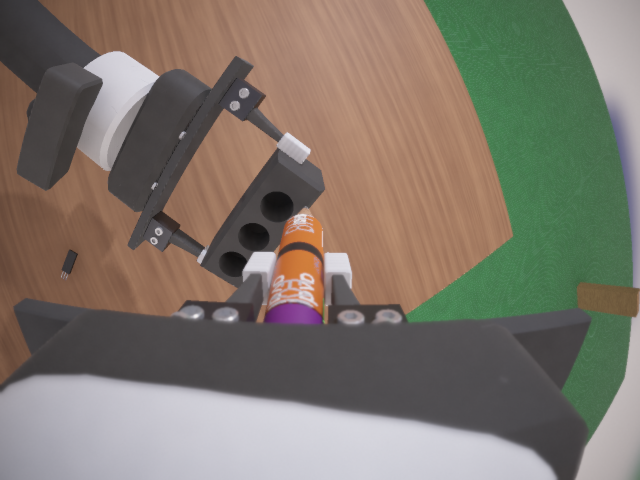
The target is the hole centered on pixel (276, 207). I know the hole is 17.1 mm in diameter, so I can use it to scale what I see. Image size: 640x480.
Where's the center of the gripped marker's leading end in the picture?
(305, 207)

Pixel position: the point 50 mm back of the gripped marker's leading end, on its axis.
(300, 258)

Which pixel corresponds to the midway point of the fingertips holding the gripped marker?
(299, 268)

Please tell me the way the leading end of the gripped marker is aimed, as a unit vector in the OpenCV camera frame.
[0.00, -0.46, 0.89]

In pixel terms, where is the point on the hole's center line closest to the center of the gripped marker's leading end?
(276, 207)

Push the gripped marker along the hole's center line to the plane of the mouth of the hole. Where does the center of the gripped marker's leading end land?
(305, 206)

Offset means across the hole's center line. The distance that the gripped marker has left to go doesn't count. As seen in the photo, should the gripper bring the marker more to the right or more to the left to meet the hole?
It should bring it more to the left.

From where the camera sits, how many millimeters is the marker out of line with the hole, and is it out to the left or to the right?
15 mm, to the right

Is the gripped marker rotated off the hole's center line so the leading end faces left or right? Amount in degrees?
right, 3°

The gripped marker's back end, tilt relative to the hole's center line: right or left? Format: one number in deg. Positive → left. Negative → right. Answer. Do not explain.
3
